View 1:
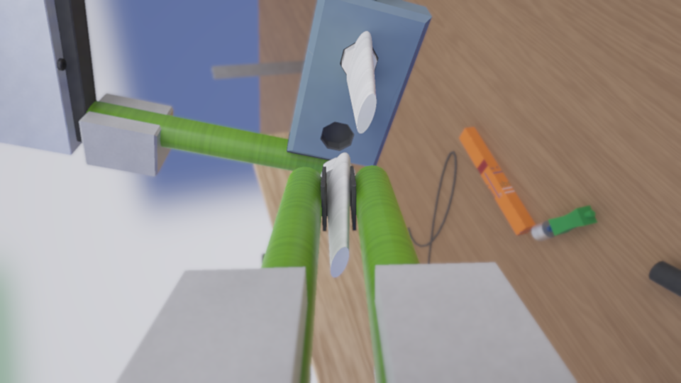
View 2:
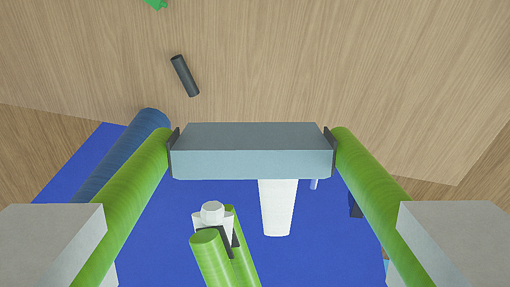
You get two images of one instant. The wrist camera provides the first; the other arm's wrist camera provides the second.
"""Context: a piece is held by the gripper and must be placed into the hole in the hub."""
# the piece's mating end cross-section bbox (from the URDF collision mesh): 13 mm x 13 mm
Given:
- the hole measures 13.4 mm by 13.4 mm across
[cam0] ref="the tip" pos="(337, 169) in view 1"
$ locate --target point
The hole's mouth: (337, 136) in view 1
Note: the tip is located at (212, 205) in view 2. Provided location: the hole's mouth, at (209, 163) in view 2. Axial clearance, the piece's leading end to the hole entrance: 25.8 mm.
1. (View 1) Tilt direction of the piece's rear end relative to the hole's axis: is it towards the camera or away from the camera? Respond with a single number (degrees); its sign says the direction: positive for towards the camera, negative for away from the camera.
0.0
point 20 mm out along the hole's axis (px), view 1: (337, 161)
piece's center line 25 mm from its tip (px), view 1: (338, 209)
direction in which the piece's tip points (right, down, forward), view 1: [-0.01, -0.62, 0.78]
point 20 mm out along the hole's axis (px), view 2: (211, 196)
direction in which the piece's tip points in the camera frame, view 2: [0.00, -0.94, -0.35]
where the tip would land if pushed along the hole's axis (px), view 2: (209, 163)
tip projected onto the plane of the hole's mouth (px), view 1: (337, 136)
